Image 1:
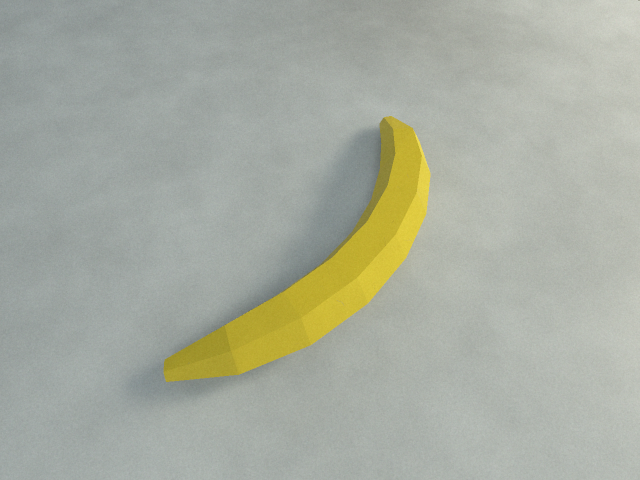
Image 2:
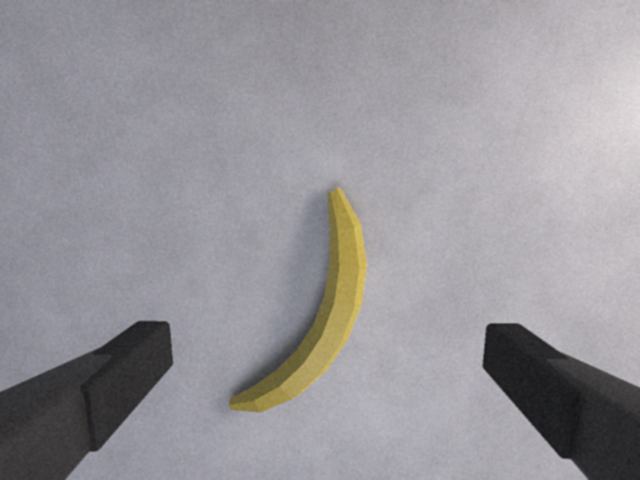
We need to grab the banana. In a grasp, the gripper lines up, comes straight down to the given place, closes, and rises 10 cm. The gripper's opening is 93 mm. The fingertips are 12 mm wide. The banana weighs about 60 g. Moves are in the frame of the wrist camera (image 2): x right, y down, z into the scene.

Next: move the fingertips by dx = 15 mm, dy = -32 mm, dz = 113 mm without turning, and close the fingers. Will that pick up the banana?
Yes.
